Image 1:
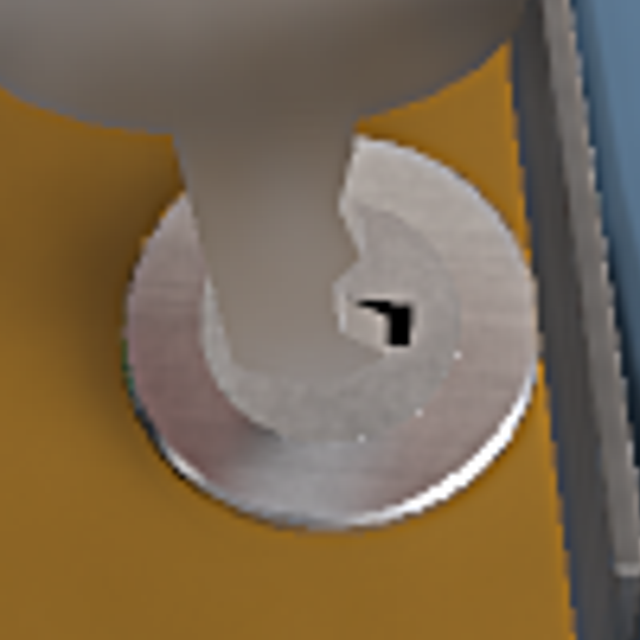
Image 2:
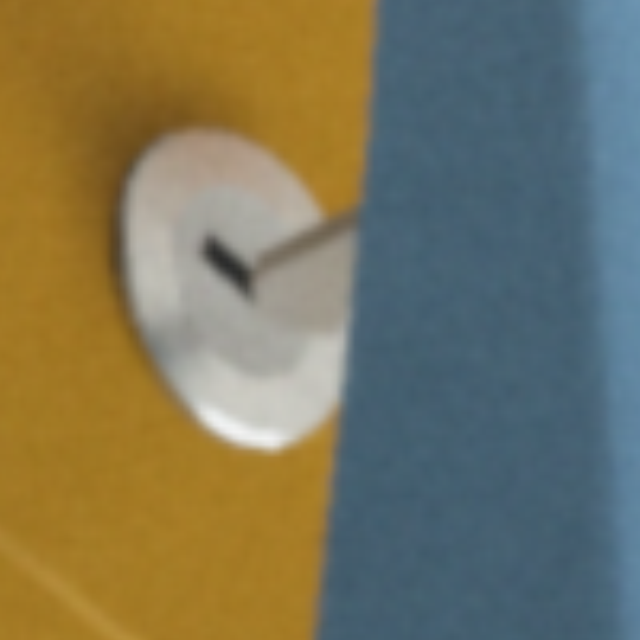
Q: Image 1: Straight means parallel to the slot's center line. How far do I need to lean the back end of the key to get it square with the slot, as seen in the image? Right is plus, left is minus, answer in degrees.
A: 3°

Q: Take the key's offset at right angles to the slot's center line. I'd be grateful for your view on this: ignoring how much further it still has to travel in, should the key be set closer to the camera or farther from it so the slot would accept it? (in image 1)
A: farther

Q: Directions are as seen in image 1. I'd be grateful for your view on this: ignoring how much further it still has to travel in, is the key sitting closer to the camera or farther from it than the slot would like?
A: closer

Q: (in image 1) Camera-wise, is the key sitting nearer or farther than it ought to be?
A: nearer

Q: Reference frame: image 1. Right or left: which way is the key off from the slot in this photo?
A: It's off to the left.

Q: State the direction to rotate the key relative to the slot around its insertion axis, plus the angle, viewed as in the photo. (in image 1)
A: clockwise, 8°
